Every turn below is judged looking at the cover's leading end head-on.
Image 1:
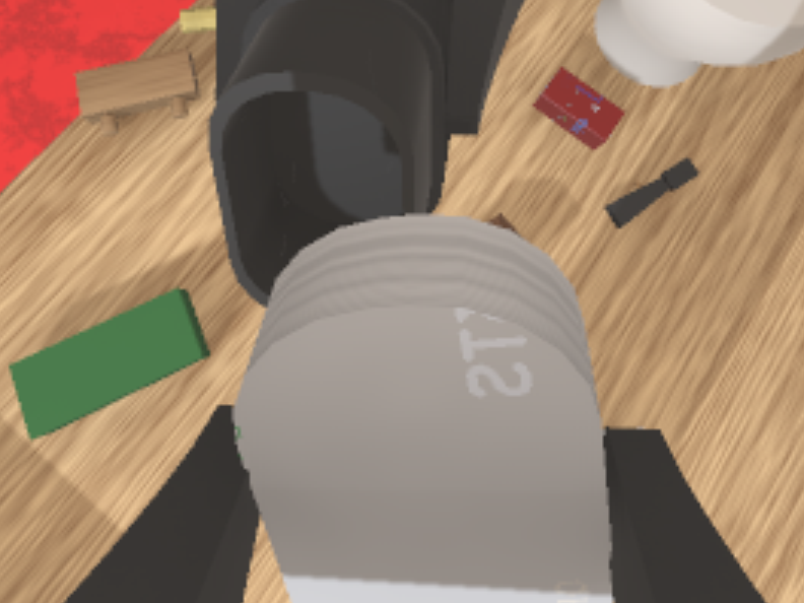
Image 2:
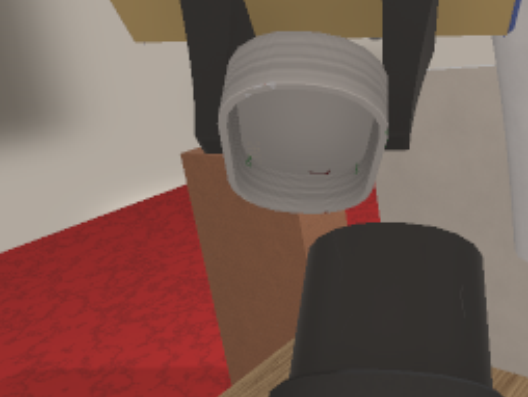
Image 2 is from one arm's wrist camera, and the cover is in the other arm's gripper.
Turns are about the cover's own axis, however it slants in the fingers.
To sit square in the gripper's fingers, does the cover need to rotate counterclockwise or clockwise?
Counterclockwise
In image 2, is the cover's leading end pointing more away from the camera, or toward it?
Toward
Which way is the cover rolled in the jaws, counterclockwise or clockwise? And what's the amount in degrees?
Clockwise, 10.1°
